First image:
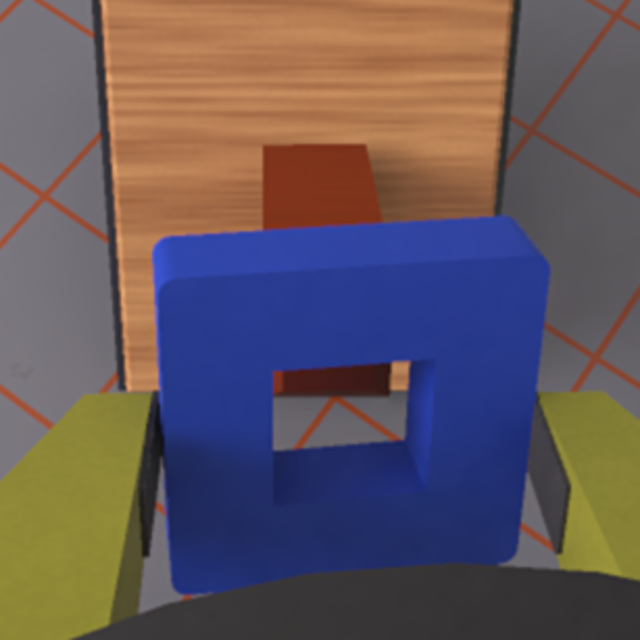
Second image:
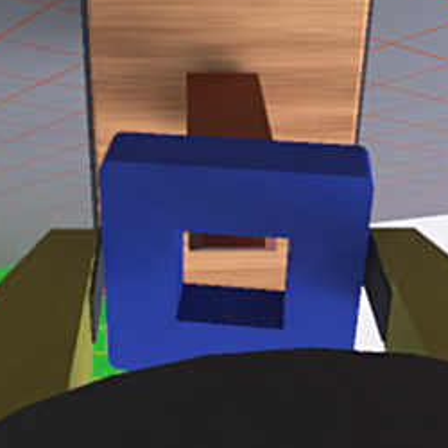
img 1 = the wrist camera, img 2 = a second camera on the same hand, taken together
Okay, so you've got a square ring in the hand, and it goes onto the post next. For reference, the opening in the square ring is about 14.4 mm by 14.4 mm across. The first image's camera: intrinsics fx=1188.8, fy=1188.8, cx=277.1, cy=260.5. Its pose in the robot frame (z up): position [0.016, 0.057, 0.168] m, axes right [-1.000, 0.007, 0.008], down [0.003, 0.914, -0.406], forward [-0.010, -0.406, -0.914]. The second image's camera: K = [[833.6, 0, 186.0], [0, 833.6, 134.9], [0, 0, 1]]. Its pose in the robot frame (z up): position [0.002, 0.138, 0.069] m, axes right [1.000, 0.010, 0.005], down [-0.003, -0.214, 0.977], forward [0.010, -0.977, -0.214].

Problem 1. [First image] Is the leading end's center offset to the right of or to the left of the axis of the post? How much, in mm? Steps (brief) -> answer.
Leading end at (335, 383), post at (329, 352)
Gap along the axis ≈ 5.7 mm
Pushed straight on, it lands at (331, 352)
Its miss has a component of 2.9 px to the right
Scale that way ≈ 10.02 px/mm
Offset = 2.9 / 10.02 = 0.3 mm
Final answer: Right, 0.3 mm

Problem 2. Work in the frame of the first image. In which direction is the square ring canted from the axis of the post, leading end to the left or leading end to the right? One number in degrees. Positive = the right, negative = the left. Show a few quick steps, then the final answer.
Leading end at (335, 383)
10 mm back along its center line: (356, 444)
If it were straight, that would be at (341, 445)
The difference has a component of 15.3 px to the right
At about 11.36 px/mm, that's 15.3 / 11.36 = 1.3 mm
Its rear end leans asin(1.3 / 10) = 7° that way, so its leading end points to the left
Final answer: -7
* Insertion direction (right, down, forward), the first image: [-0.01, -0.45, 0.89]
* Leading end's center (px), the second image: (235, 244)
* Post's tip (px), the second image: (234, 221)
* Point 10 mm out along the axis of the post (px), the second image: (239, 262)
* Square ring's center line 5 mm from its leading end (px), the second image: (232, 265)
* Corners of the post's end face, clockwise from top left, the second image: (203, 194), (267, 194), (265, 248), (202, 248)
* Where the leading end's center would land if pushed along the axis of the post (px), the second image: (232, 221)
